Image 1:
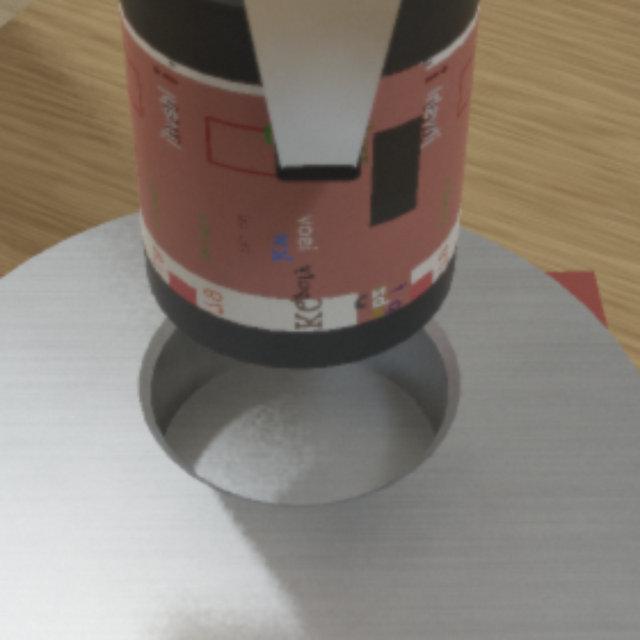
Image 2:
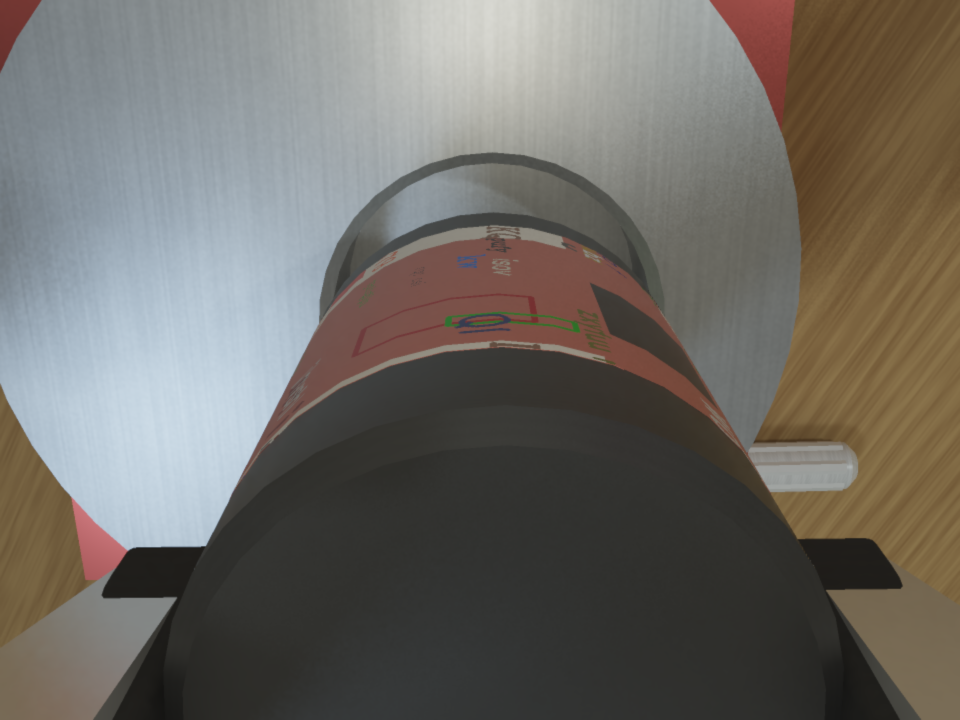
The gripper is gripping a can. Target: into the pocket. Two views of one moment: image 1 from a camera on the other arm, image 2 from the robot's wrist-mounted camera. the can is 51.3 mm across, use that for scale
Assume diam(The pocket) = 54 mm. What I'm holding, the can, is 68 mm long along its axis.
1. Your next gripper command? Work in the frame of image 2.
It's lined up and straight, so guide it straight in.
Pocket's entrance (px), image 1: x=299, y=375
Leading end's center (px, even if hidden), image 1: x=300, y=263
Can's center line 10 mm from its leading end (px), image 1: x=300, y=218
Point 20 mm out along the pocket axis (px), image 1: x=299, y=296
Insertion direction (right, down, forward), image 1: [-0.01, 0.77, 0.64]
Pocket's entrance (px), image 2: x=491, y=327
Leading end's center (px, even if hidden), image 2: x=492, y=390
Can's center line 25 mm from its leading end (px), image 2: x=495, y=470
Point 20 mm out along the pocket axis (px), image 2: x=492, y=369
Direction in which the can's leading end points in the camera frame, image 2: [0.00, -0.35, 0.94]
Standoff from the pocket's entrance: 27.8 mm
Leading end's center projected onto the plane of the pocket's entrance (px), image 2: x=491, y=328
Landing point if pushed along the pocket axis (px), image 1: x=300, y=375
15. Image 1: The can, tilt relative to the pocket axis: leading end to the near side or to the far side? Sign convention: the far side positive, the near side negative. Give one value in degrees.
0
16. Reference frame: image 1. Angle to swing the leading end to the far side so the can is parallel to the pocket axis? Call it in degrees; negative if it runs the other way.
0
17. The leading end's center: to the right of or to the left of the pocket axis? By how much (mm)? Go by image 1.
Right, 0.2 mm
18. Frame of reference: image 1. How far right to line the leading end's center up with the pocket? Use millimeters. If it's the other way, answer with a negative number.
-0.2
